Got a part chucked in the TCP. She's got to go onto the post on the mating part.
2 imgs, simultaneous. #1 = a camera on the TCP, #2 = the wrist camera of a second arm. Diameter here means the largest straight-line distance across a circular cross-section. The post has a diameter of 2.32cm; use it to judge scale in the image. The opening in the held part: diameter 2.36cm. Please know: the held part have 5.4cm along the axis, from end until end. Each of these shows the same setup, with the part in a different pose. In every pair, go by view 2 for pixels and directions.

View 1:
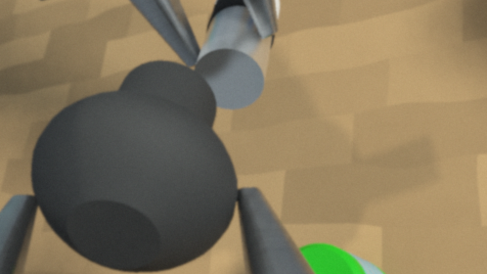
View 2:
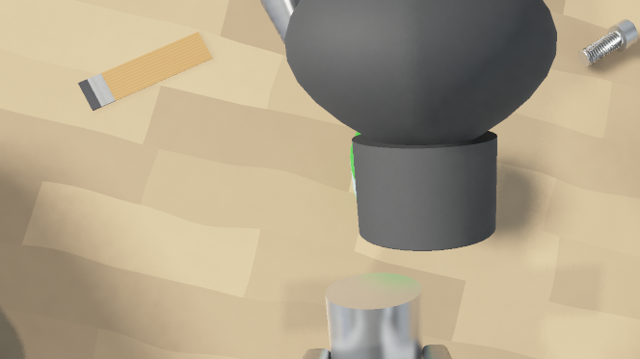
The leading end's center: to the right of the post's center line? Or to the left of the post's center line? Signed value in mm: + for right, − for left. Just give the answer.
+12.8
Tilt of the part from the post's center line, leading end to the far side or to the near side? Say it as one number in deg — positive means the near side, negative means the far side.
-1

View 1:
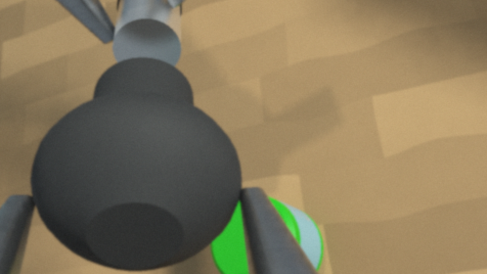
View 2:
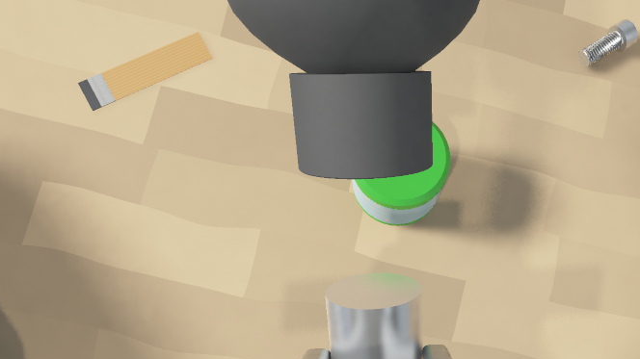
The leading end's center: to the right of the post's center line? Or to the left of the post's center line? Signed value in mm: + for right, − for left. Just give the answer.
0.0
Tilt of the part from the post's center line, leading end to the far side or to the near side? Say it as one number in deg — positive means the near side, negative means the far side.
0

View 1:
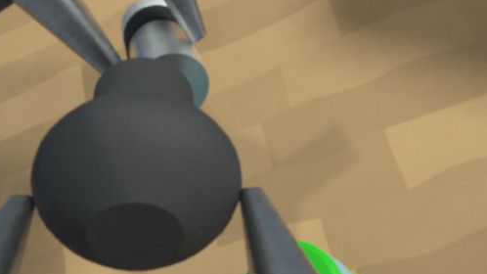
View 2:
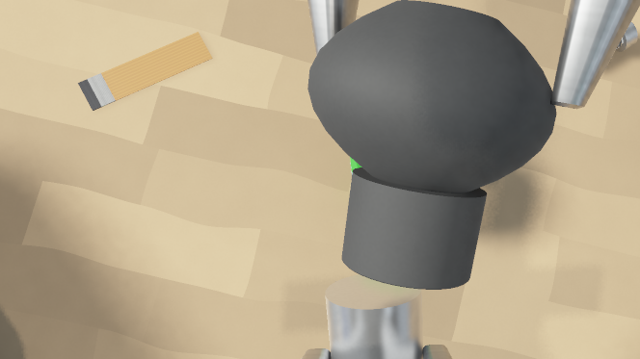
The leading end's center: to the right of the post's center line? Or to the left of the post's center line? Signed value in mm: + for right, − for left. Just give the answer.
+7.9
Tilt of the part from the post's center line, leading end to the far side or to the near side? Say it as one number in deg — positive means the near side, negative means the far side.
+2

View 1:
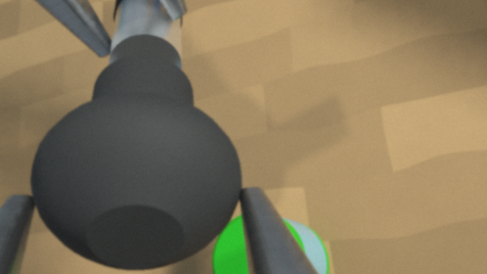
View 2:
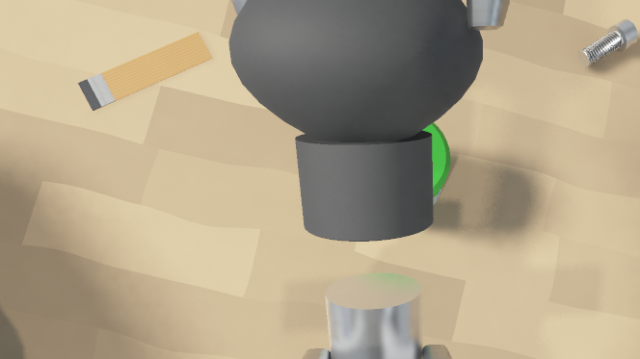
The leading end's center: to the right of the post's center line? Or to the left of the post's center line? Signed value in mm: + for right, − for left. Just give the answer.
-0.1
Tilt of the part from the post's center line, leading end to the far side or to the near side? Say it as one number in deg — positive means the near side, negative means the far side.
0
